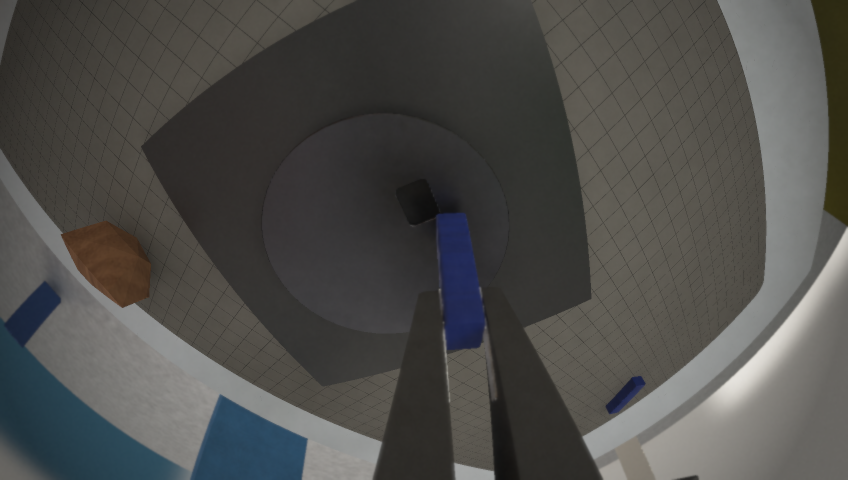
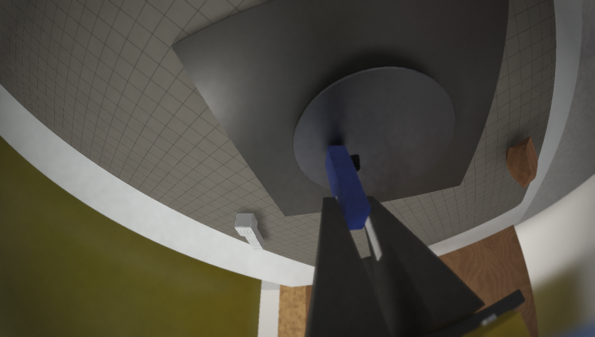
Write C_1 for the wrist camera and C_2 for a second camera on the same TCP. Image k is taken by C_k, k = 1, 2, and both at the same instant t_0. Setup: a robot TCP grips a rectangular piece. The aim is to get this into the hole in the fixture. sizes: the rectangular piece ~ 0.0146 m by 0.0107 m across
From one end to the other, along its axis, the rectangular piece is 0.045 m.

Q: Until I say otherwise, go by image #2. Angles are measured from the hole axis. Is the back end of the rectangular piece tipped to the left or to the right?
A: right
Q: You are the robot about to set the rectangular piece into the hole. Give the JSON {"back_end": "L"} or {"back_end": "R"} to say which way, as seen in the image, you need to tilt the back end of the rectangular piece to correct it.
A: {"back_end": "L"}
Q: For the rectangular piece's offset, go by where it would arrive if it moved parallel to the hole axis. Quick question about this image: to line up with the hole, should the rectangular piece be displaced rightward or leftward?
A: It should be displaced rightward.
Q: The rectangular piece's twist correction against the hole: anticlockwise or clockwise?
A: The twist correction is anticlockwise.
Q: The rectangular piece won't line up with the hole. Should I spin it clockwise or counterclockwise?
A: Spin it 19° counterclockwise.
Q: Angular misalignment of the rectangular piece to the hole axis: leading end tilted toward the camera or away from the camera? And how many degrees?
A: away, 11 deg
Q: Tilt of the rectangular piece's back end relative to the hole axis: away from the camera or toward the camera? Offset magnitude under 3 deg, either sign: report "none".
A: toward
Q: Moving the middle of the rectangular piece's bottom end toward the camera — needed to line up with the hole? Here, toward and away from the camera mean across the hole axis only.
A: no
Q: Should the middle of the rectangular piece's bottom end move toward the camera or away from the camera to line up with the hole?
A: away
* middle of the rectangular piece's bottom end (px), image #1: [450, 228]
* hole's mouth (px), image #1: [418, 203]
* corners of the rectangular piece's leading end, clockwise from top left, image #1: [436, 214], [466, 212], [464, 242], [436, 243]
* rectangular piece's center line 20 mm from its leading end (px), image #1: [455, 269]
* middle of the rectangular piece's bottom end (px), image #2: [335, 156]
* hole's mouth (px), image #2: [350, 164]
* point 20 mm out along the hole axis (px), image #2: [354, 192]
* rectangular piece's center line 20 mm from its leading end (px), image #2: [343, 180]
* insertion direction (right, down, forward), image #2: [0.03, -0.76, 0.65]
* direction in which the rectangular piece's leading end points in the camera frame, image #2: [-0.04, -0.60, 0.80]
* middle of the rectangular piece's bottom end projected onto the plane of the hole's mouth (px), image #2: [334, 152]
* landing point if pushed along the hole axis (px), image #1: [449, 225]
